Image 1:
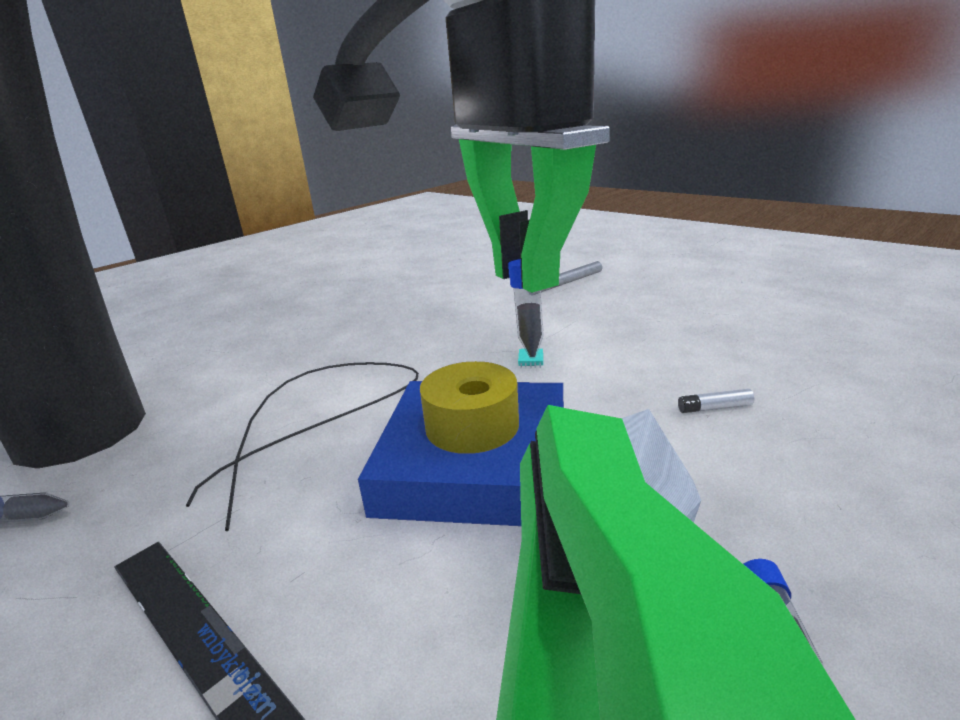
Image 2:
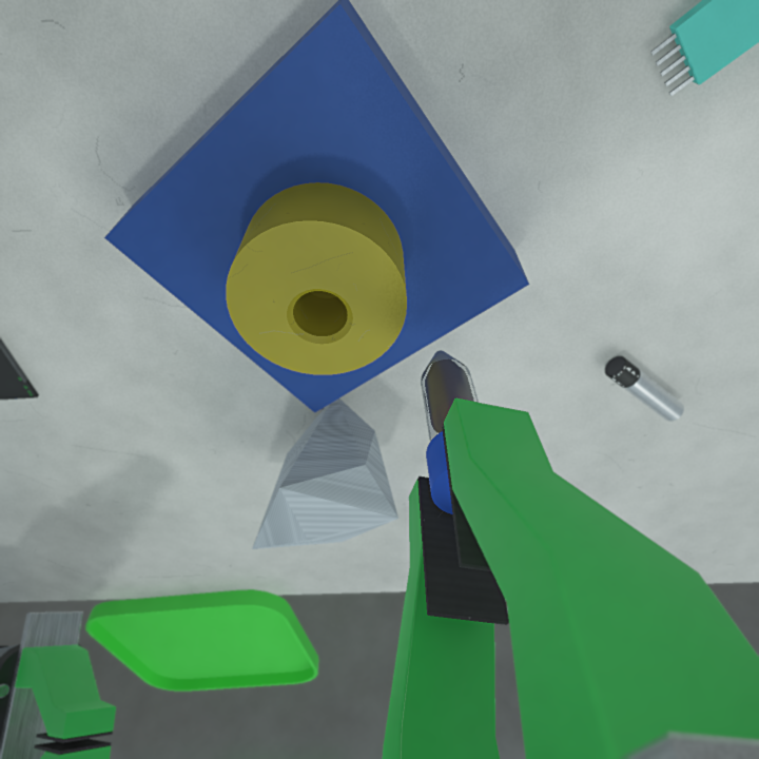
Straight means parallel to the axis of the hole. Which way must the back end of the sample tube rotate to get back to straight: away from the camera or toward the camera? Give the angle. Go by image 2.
Away from the camera, 5°
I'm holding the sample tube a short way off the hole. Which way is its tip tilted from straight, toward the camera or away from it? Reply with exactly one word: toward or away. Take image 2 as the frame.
away
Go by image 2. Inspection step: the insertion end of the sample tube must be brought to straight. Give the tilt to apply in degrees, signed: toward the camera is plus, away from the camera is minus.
5°
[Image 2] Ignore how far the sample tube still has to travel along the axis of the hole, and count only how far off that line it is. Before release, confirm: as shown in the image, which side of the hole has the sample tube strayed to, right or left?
Right
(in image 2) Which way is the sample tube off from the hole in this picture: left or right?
right
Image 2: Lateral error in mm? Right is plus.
34.9 mm
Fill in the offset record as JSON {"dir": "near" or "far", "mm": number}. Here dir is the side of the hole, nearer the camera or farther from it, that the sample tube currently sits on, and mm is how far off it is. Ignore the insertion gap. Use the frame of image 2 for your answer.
{"dir": "far", "mm": 10.1}
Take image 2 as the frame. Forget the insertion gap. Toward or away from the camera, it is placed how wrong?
Too far away from the camera
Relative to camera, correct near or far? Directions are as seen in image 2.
Near
